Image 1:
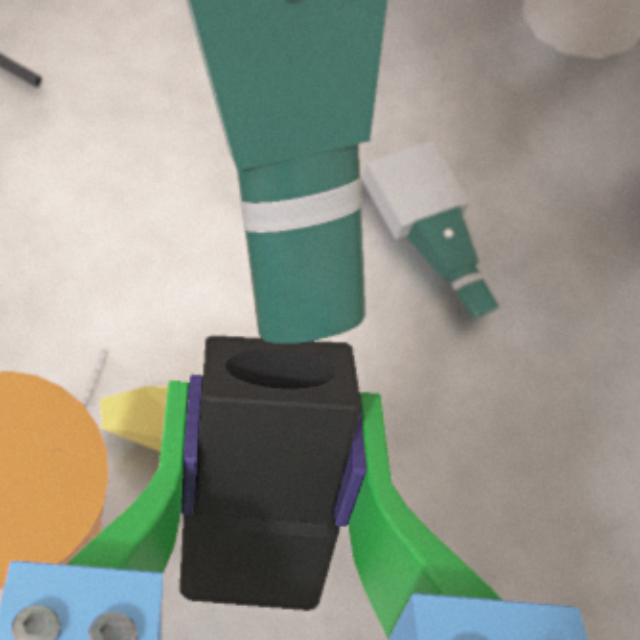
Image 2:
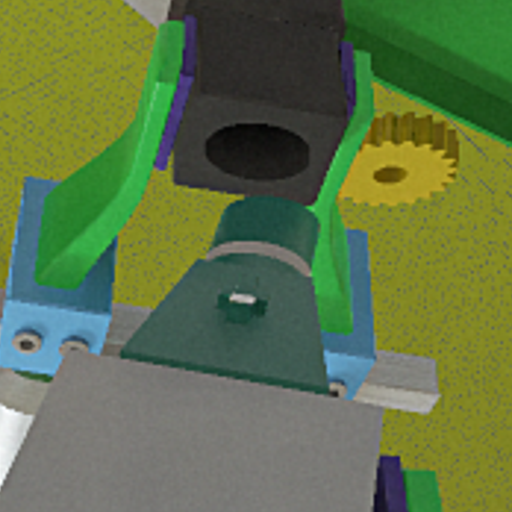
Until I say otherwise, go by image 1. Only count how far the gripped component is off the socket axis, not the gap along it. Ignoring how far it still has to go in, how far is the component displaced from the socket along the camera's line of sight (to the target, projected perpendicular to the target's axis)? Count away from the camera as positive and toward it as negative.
-3.4 mm

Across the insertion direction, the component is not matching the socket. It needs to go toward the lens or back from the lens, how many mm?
Back from the lens, 3.4 mm.

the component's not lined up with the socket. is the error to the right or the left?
to the right

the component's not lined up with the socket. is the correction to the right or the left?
to the left

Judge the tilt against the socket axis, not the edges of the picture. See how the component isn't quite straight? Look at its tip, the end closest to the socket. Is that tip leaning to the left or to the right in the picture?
Right

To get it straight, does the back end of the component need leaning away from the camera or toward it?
Toward the camera

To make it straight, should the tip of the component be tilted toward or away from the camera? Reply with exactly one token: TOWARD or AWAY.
AWAY

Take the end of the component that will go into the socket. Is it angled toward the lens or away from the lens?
Toward the lens

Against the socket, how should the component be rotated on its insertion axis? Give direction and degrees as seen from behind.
Clockwise 7.5°

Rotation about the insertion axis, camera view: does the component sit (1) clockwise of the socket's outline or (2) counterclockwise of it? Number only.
2

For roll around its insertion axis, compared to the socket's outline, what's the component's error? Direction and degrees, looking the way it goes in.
Counterclockwise 7.5°
